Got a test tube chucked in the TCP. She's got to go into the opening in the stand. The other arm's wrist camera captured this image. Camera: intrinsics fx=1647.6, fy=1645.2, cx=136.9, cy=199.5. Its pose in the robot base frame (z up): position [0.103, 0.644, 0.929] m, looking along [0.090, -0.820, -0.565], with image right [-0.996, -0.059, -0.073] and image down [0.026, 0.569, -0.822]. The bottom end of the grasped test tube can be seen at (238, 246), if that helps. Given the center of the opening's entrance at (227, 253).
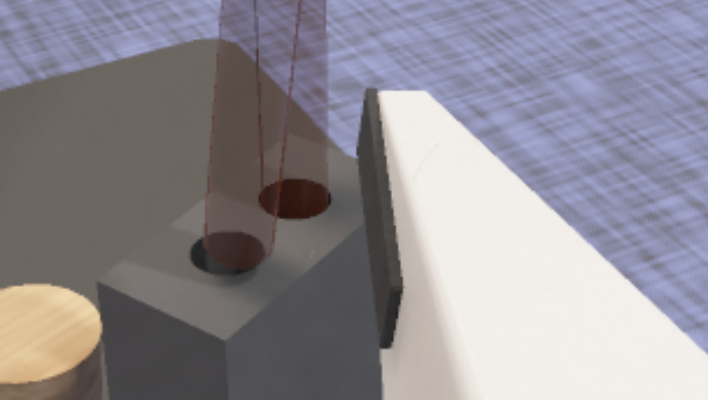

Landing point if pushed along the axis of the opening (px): (239, 271)

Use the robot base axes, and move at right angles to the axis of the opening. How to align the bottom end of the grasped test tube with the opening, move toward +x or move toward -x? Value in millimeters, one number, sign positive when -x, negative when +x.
-2.2

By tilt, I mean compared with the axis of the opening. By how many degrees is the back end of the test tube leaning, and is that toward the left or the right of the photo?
6°, toward the right.

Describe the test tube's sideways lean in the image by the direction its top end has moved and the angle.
Right, 6°

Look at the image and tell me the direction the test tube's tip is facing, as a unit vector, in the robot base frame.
[0.11, -0.11, -0.99]

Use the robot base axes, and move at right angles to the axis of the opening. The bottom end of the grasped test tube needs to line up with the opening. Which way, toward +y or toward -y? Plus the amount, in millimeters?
-y, 5.5 mm

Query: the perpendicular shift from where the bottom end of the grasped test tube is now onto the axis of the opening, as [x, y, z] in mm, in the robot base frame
[2.2, -5.5, 0.0]

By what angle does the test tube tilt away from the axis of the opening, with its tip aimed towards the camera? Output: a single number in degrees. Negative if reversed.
-7

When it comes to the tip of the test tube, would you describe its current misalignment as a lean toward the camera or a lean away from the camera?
Away
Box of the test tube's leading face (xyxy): [206, 225, 269, 268]
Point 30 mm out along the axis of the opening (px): (219, 109)
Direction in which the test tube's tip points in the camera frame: [-0.03, 0.75, 0.66]
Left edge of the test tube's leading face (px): (206, 245)
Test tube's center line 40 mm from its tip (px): (255, 61)
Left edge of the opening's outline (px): (189, 254)

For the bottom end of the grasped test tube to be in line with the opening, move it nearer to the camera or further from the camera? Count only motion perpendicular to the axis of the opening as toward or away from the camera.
Further
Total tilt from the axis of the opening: 9°
